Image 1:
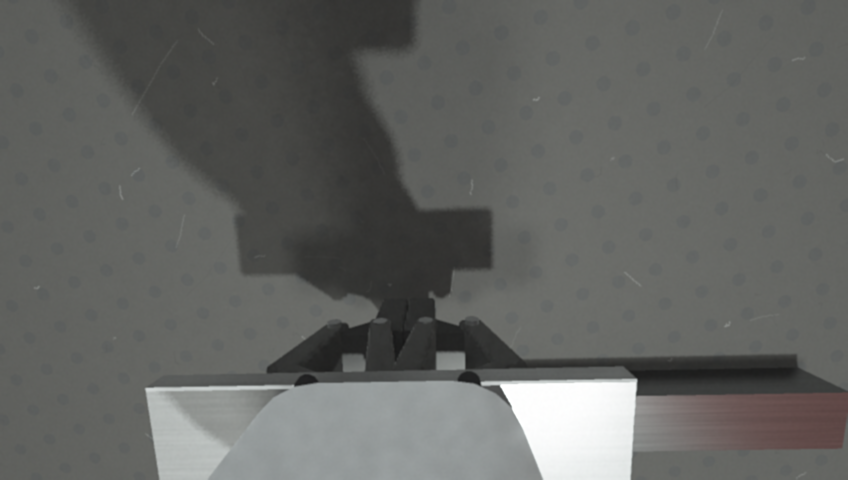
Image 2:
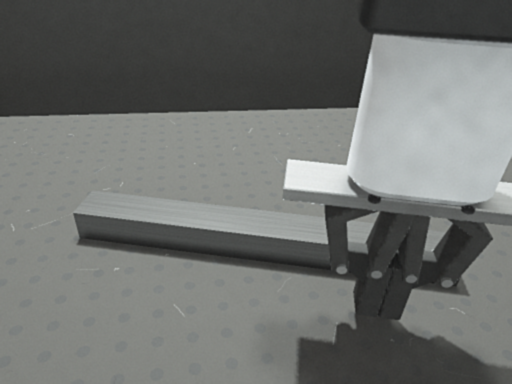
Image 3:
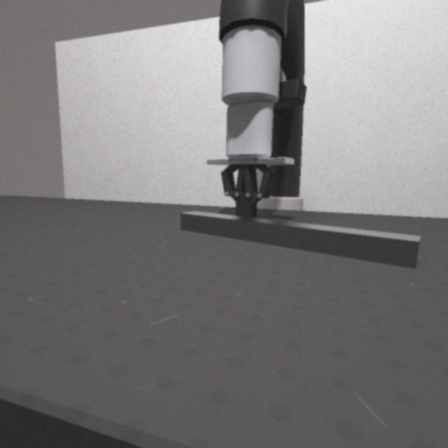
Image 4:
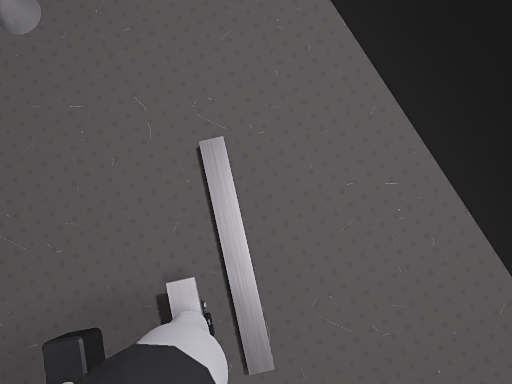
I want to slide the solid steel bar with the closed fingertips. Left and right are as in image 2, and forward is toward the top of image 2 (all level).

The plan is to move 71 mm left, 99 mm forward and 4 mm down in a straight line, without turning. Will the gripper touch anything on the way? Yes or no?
Yes
